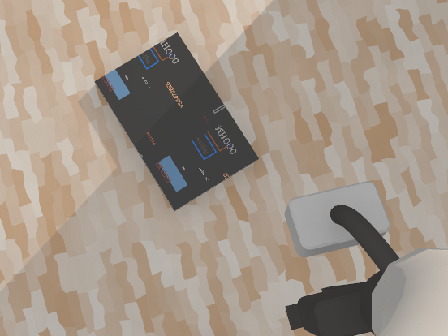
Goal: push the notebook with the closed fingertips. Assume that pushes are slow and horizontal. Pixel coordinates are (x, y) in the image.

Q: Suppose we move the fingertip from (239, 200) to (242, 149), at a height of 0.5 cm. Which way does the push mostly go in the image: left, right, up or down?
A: up

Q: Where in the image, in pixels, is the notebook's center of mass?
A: (175, 120)

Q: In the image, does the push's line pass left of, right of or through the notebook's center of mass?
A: Right of it

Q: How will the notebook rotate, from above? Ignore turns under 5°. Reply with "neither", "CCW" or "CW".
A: CCW
